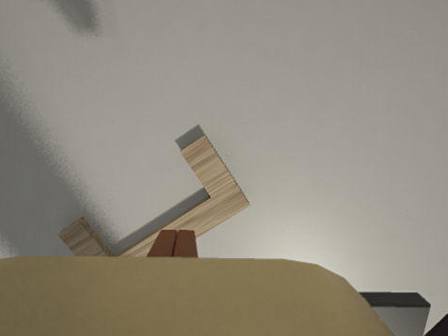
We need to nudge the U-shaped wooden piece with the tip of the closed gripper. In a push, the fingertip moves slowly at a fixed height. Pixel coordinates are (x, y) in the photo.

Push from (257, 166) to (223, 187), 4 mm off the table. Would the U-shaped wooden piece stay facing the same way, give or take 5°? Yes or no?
Yes
